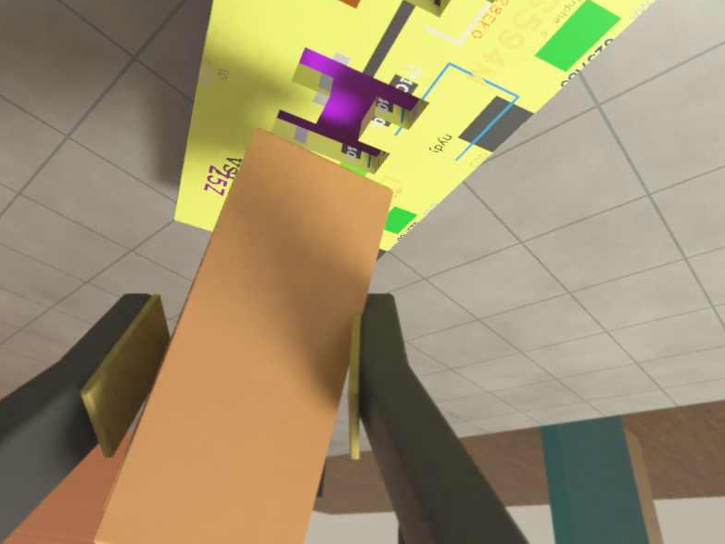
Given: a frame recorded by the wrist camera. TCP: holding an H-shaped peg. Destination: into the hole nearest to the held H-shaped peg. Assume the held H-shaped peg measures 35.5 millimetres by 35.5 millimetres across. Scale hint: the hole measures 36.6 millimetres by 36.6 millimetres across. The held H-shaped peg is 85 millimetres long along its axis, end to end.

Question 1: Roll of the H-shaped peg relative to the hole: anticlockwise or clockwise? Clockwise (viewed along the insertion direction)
Clockwise
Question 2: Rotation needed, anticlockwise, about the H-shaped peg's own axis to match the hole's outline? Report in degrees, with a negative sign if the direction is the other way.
2
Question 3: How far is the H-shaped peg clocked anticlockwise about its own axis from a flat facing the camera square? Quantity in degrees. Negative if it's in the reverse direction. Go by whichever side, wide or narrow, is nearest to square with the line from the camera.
-10
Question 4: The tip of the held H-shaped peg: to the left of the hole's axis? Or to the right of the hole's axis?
Left
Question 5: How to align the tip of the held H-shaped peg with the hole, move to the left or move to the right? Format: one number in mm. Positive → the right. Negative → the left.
6.7
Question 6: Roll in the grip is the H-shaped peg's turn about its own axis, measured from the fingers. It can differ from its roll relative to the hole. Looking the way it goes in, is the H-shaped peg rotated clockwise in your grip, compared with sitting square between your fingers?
Yes
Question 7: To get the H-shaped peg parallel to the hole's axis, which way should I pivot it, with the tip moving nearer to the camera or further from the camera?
Further
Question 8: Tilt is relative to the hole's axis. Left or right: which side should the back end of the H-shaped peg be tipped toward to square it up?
Right
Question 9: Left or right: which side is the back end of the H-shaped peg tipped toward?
Left
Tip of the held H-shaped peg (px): (306, 185)
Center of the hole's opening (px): (344, 119)
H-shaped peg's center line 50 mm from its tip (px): (245, 369)
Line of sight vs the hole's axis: 46 degrees
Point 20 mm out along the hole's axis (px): (334, 173)
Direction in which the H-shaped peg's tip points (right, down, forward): [0.24, -0.90, 0.36]
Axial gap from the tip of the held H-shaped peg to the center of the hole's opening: 26.5 mm
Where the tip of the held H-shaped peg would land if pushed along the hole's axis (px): (322, 113)
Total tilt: 10 degrees
